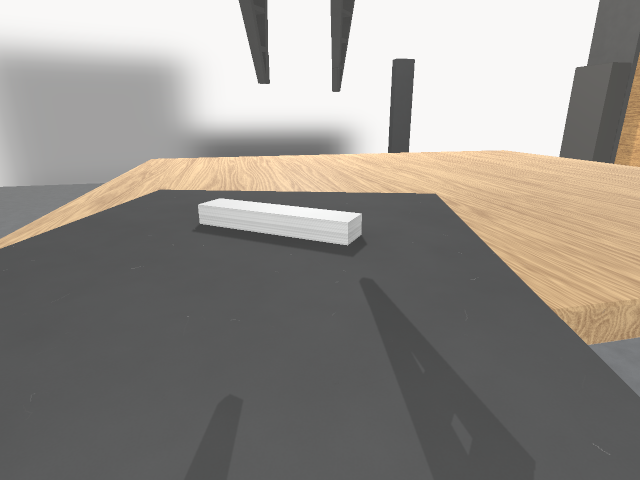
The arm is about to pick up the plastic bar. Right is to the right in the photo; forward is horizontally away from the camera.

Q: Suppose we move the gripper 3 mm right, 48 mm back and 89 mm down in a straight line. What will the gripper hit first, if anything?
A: Nothing
